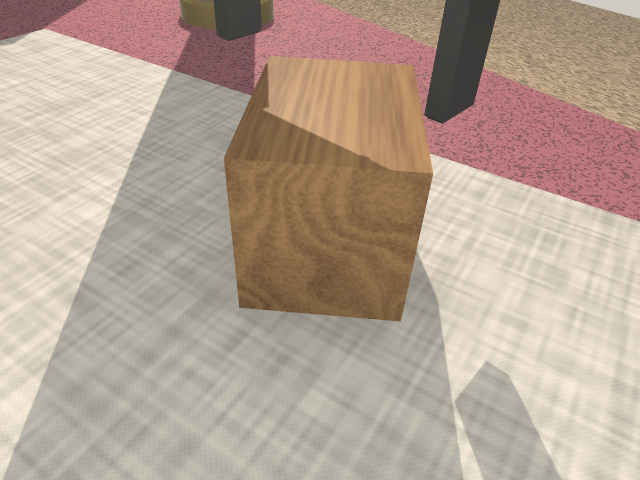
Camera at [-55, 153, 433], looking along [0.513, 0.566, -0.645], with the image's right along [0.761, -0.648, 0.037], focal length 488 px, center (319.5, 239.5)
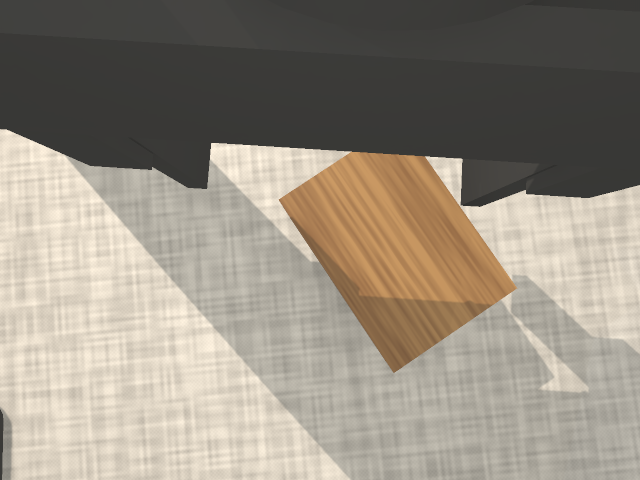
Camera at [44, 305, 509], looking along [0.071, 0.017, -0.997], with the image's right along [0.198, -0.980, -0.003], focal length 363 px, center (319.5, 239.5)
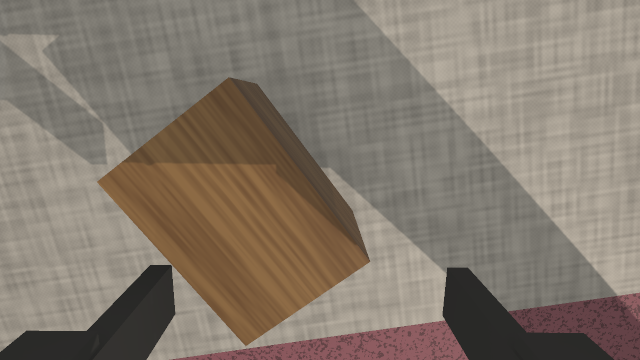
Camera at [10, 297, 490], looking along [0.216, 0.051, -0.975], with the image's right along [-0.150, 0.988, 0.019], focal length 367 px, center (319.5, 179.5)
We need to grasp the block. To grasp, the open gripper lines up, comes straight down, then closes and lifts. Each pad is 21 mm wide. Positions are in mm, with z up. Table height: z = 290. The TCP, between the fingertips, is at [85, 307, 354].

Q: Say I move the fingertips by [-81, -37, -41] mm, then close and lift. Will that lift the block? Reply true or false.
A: false
